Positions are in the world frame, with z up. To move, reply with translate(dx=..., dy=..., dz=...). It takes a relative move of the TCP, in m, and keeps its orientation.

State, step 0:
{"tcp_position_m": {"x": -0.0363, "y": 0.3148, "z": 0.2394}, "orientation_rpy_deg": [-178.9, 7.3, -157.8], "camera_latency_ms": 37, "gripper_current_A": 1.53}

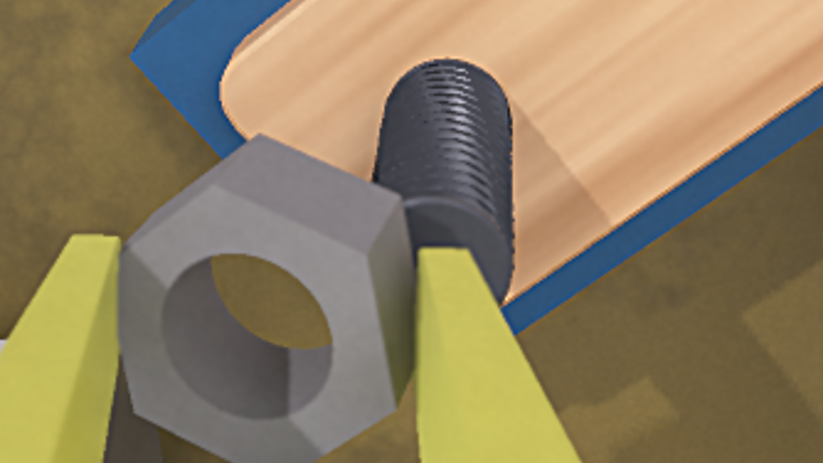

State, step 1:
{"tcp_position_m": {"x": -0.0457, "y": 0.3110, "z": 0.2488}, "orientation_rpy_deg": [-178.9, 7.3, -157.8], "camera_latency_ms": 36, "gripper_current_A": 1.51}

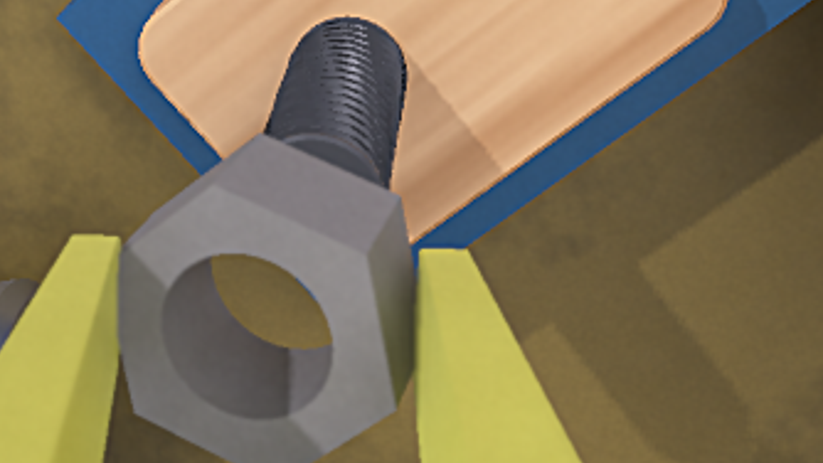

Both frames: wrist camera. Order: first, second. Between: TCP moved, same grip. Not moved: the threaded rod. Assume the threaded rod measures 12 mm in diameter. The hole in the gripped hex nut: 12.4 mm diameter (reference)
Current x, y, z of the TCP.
{"x": -0.0457, "y": 0.3110, "z": 0.2488}
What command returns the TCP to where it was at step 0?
translate(dx=0.0094, dy=0.0038, dz=-0.0094)
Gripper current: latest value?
1.51 A
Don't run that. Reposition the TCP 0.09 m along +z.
translate(dx=0.0000, dy=0.0000, dz=0.0900)
